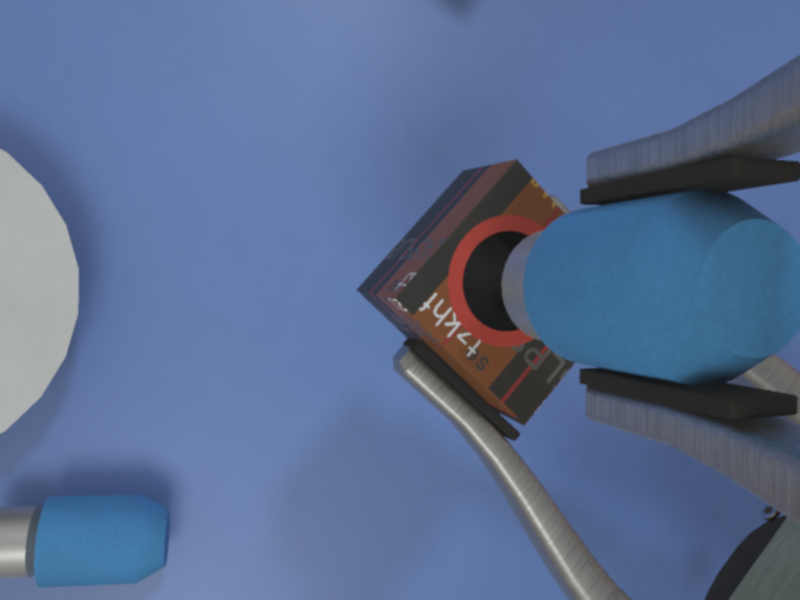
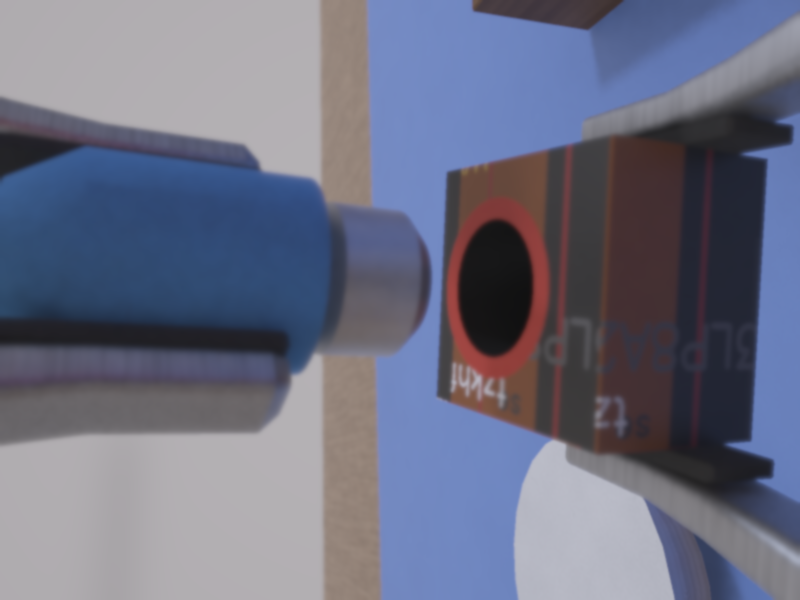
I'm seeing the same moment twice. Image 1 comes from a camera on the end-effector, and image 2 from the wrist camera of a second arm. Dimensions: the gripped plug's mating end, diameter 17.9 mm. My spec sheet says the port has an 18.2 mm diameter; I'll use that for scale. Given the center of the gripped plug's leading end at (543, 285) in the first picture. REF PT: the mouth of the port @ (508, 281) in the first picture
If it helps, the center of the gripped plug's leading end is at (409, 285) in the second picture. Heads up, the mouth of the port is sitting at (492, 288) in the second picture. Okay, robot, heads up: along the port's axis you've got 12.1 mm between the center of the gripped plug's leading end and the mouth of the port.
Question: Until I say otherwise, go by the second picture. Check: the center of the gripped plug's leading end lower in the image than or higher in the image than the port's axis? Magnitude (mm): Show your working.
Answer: Tip at (409, 285), port at (492, 288)
Gap along the axis ≈ 12.1 mm
Pushed straight in, it lands at (492, 288)
Its miss has a component of 0.2 px toward the bottom of the picture
Scale that way ≈ 7.68 px/mm
Offset = 0.2 / 7.68 = 0.0 mm
Final answer: 0.0 mm

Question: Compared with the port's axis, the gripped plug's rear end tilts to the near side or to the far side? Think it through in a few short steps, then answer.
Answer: If it were straight, the gripped plug would be seen about 63° from end-on
It's seen about 66° from end-on
Its rear end leans 66 - 63 = 3° to the far side, so its tip points to the near side
Final answer: Far side

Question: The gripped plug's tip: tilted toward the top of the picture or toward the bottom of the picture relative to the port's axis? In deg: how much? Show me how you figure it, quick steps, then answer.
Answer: Tip at (409, 285)
30 mm back along its center line: (153, 264)
If it were straight, that would be at (153, 275)
The difference has a component of 11.2 px toward the top of the picture
At about 9.47 px/mm, that's 11.2 / 9.47 = 1.2 mm
Its rear end leans asin(1.2 / 30) = 2° that way, so its tip points toward the bottom of the picture
Final answer: 2 degrees down

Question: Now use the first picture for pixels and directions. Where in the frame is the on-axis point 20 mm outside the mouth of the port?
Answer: (569, 288)

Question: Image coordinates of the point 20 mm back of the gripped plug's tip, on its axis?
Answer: (617, 286)

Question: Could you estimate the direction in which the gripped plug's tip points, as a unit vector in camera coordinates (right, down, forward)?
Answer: [-0.33, -0.02, 0.95]

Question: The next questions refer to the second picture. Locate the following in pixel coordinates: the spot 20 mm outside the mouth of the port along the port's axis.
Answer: (349, 282)

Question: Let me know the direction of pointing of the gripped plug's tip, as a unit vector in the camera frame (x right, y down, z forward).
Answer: [0.91, 0.07, 0.40]

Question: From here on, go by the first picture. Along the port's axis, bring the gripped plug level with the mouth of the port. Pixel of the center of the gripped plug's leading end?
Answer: (508, 281)

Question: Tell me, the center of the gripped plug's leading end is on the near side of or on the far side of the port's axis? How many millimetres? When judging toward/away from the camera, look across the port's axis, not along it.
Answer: 0.0 mm
